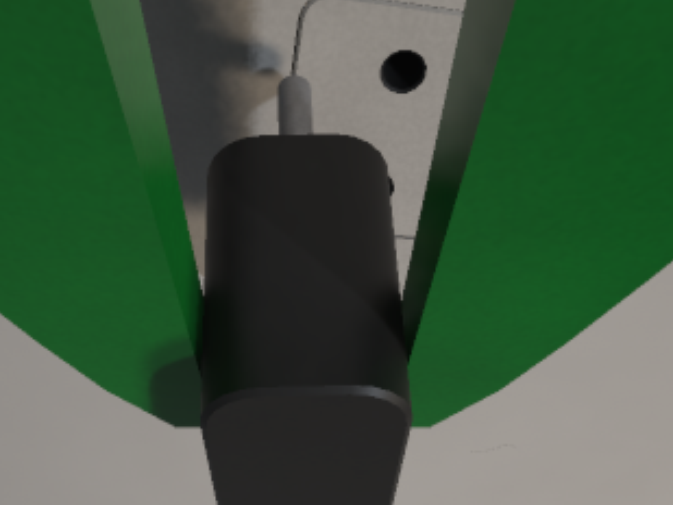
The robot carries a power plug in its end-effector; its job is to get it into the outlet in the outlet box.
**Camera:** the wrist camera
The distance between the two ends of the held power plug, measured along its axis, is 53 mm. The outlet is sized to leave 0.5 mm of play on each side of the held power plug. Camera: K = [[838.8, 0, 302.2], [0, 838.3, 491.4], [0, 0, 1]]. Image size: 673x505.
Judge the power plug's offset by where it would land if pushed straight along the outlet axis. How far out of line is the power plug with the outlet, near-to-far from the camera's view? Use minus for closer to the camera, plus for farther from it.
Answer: -1 mm
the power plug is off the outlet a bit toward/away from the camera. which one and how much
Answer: toward, 1 mm
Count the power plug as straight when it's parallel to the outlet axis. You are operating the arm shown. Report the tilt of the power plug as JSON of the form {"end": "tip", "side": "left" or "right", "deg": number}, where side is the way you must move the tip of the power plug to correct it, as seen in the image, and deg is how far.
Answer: {"end": "tip", "side": "right", "deg": 2}
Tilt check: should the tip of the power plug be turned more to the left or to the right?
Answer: right
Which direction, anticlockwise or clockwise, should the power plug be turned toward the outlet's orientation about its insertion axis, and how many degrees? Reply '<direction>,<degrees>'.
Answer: clockwise,8
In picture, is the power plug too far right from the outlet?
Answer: No
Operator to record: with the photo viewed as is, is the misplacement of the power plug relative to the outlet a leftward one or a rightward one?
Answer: Leftward
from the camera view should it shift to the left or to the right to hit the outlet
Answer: to the right
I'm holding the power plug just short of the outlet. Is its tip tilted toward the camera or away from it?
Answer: Toward the camera.
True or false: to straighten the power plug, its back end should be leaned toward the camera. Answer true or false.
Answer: true
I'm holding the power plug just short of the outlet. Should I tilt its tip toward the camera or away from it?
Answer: Away from the camera.
